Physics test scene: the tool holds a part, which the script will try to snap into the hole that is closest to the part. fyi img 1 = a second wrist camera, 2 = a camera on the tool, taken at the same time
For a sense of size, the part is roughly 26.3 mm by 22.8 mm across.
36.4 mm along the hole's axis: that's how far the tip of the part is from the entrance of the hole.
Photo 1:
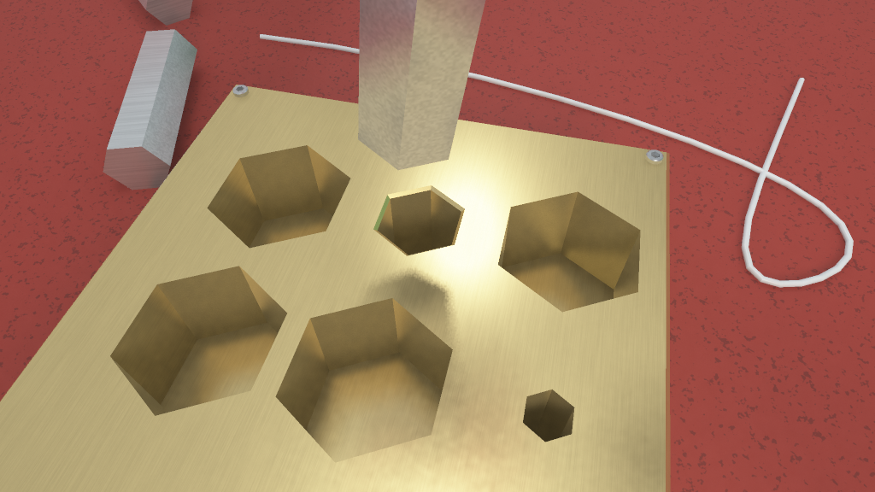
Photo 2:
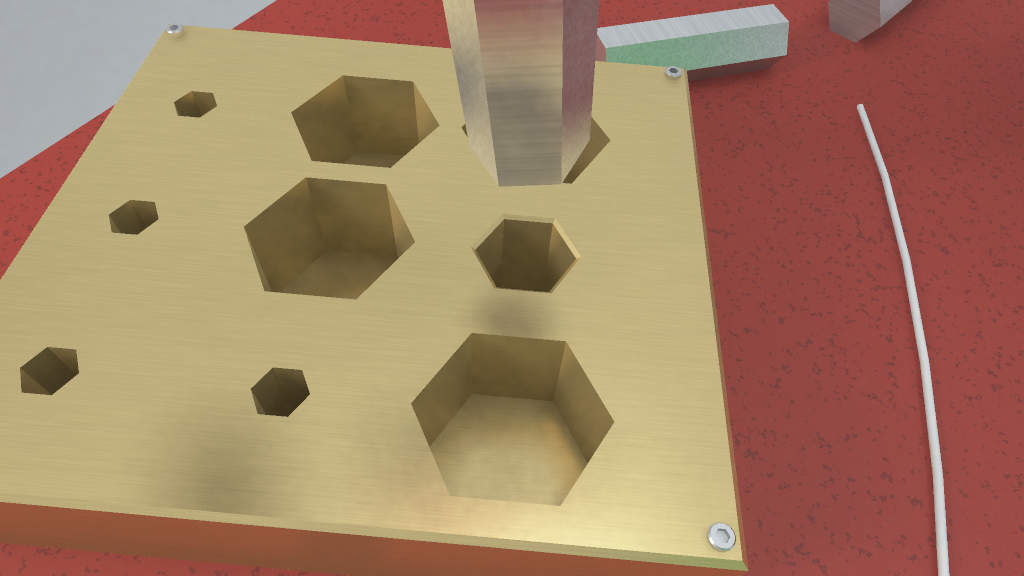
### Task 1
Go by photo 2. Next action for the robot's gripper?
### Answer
Swing the part's top 5° right and 9° farther from the camera, pivoting on its tip. Twist it 4° clockwise, as seen from its top. Move the part 2 mm right and 1 mm closer to the camera. Then slide it straight in.
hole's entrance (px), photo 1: (419, 218)
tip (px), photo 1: (408, 129)
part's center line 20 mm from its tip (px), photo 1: (416, 69)
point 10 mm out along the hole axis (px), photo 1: (418, 196)
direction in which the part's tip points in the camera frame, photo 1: [-0.13, 0.49, 0.86]
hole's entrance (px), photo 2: (526, 251)
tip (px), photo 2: (529, 142)
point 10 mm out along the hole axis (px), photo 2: (528, 226)
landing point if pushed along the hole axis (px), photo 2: (520, 247)
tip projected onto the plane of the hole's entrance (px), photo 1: (414, 222)
